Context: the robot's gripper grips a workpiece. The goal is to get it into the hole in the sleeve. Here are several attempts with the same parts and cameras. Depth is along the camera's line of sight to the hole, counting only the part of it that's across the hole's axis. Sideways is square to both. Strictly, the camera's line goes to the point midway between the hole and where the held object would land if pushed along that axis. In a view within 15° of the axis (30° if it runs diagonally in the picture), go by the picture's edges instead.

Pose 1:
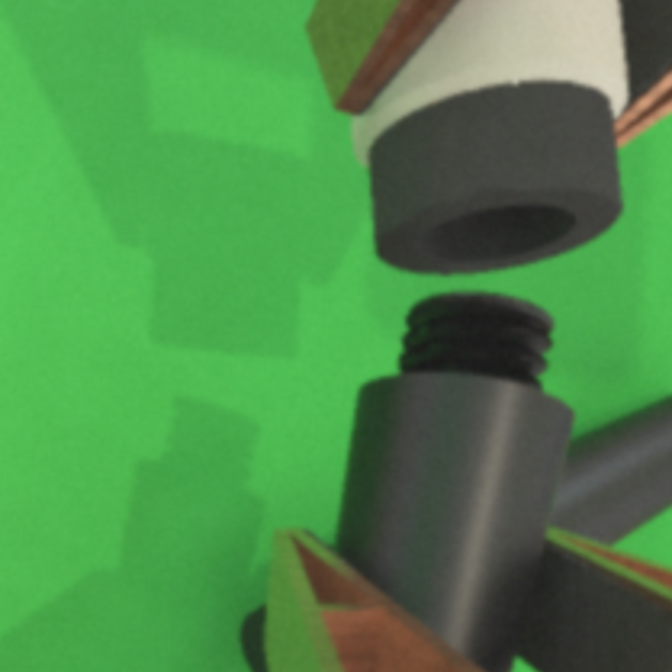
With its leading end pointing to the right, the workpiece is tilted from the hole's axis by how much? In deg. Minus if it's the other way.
13.8
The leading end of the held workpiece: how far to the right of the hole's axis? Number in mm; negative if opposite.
-2

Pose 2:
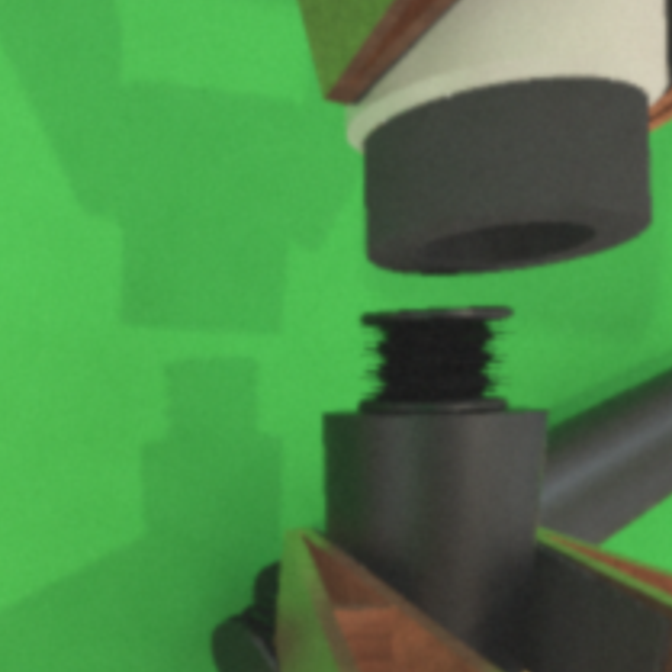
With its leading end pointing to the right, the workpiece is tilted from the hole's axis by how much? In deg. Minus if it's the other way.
3.4
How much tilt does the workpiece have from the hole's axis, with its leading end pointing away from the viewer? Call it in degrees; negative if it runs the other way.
-8.9
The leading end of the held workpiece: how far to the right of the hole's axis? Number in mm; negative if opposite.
-7

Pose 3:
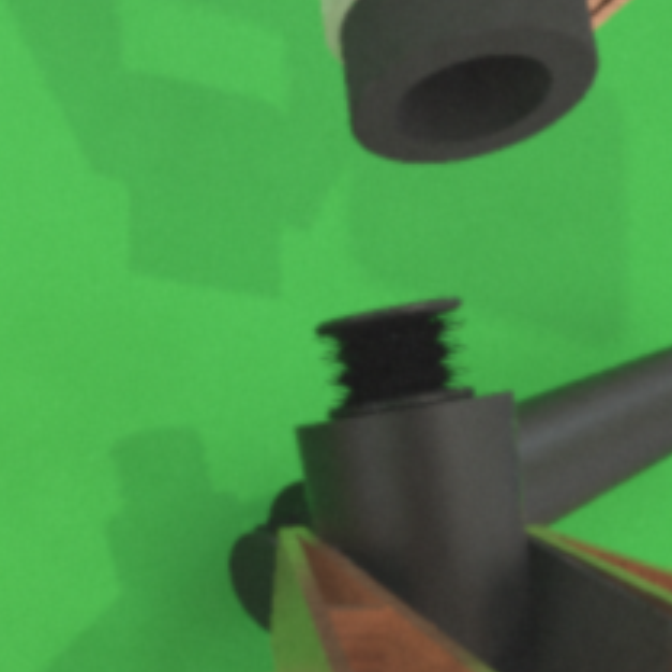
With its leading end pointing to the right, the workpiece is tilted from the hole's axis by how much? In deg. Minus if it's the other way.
-0.3
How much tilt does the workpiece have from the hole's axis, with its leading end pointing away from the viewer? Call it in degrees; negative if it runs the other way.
-21.1
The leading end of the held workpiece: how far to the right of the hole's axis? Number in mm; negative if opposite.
-11

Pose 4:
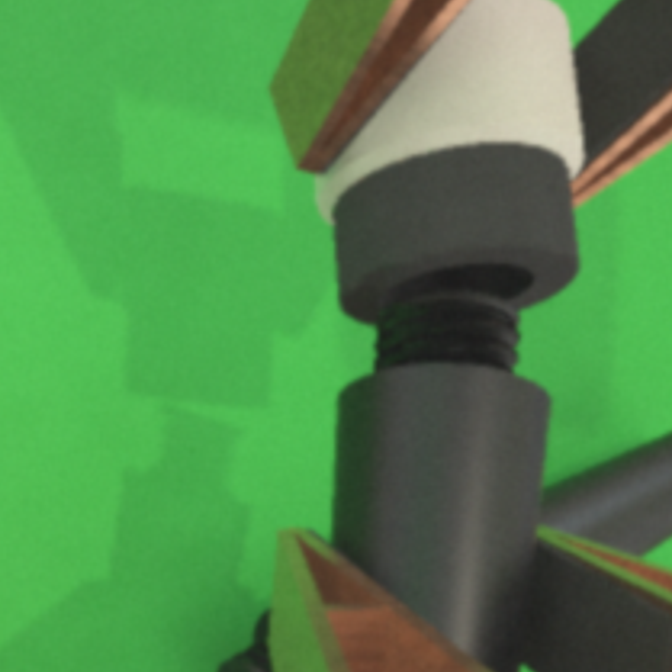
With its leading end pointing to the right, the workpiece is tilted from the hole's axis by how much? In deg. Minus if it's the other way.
8.2
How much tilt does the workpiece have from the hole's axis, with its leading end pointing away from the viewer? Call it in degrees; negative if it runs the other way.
6.6
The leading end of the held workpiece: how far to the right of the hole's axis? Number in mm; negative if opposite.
-1

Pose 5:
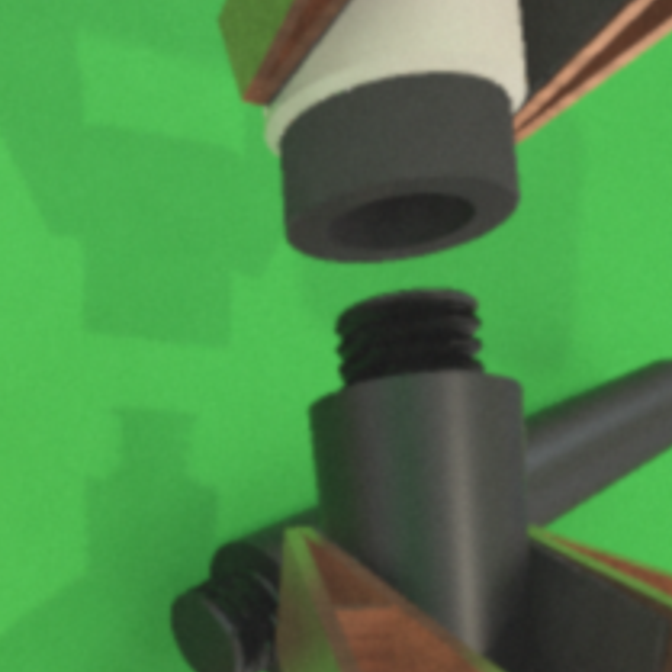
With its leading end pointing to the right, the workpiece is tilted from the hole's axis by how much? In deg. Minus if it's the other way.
0.0
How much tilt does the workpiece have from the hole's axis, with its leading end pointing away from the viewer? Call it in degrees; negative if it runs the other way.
0.0
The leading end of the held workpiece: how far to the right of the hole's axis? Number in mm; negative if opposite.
0

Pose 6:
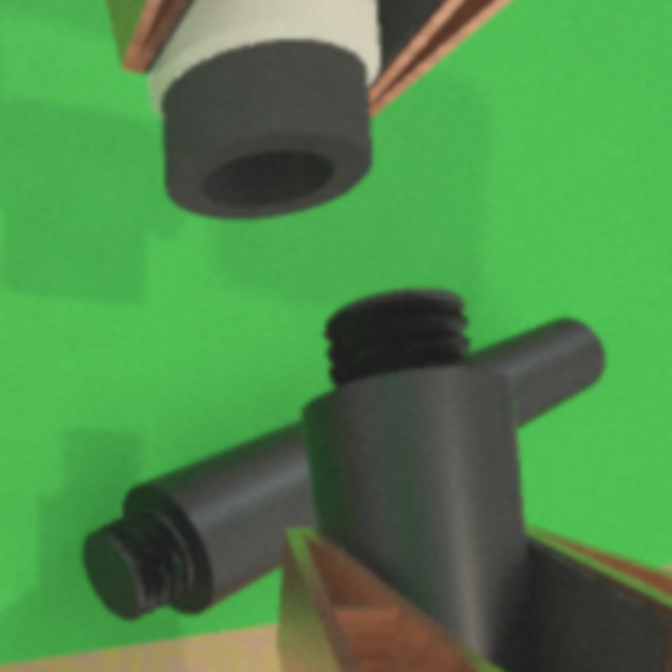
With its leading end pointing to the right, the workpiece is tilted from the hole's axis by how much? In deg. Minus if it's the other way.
-2.4
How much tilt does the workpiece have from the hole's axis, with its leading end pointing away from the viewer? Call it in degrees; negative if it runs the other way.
2.0
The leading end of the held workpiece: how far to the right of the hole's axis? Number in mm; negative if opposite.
13

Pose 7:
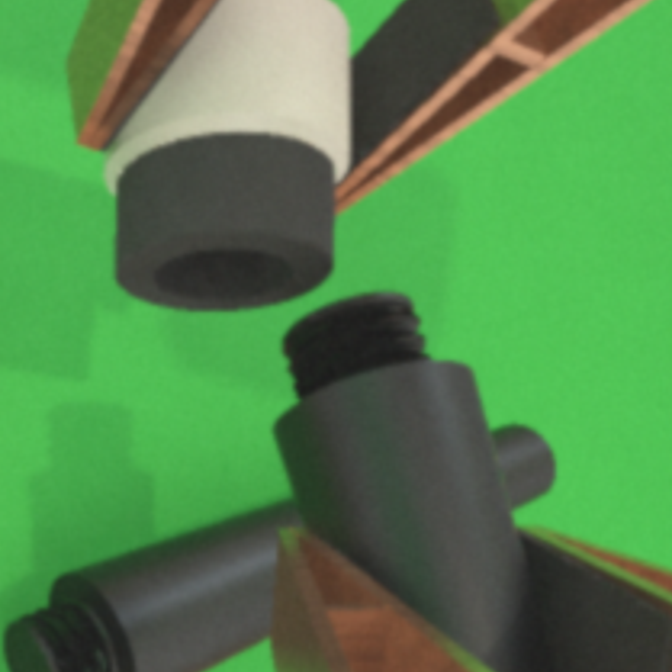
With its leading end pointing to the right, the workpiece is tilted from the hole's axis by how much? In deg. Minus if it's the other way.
-14.7
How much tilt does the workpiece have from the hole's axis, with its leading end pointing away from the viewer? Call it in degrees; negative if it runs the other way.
3.8
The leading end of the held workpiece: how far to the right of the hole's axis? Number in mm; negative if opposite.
14

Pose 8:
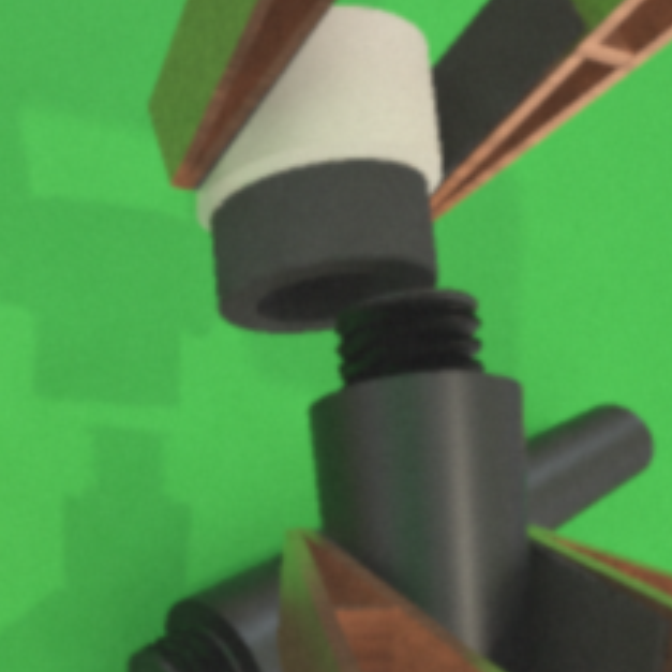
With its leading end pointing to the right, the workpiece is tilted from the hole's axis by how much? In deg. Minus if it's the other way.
1.8
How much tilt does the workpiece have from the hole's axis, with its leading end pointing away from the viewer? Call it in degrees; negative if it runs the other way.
-0.3
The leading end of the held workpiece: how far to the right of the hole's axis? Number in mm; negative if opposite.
9
